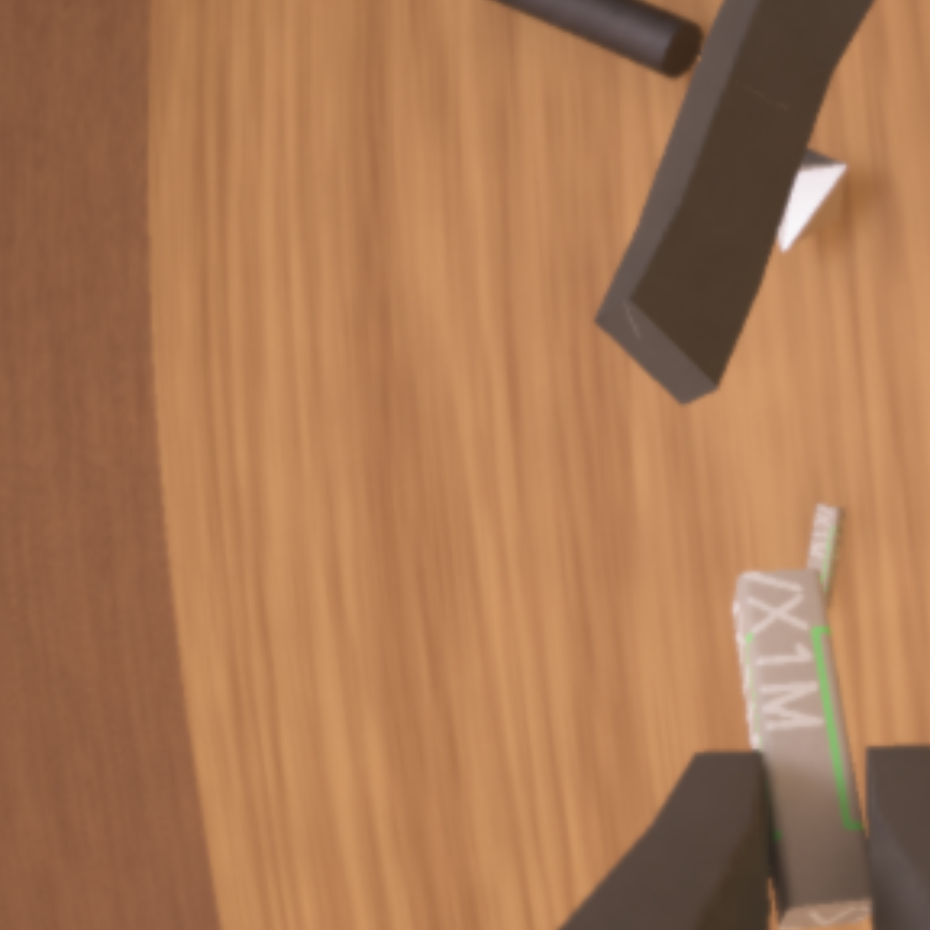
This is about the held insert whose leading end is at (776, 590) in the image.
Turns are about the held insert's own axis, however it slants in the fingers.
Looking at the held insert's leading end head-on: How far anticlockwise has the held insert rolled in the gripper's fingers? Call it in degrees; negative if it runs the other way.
9
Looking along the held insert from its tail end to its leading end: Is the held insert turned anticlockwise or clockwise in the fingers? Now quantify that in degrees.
clockwise, 9°
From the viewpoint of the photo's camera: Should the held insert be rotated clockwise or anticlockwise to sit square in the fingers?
anticlockwise
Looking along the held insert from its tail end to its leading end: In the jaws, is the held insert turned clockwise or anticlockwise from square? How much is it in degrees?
clockwise, 9°
